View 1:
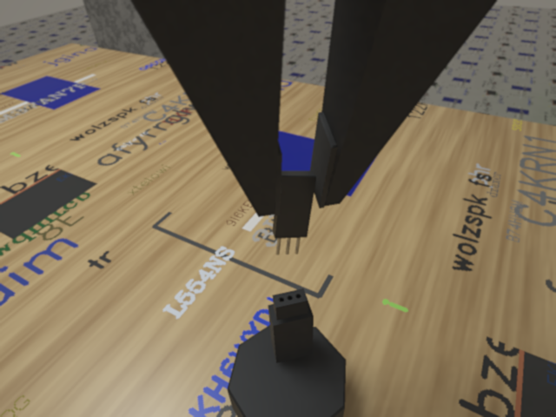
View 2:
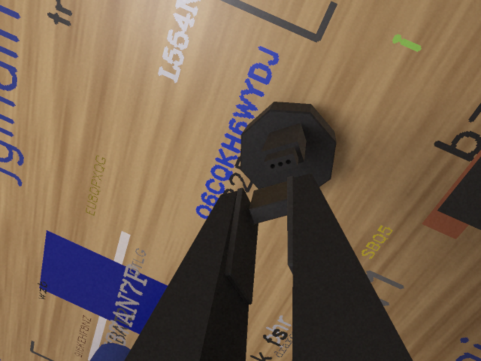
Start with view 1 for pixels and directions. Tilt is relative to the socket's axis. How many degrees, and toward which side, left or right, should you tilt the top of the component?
8 degrees, left

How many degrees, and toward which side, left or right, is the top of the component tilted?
8 degrees, right

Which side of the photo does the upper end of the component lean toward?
The right.

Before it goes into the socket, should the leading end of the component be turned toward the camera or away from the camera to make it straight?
away

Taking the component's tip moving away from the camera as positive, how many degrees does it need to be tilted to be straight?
13°

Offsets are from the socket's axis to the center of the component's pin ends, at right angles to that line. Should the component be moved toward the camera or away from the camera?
toward the camera

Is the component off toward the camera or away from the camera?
away from the camera
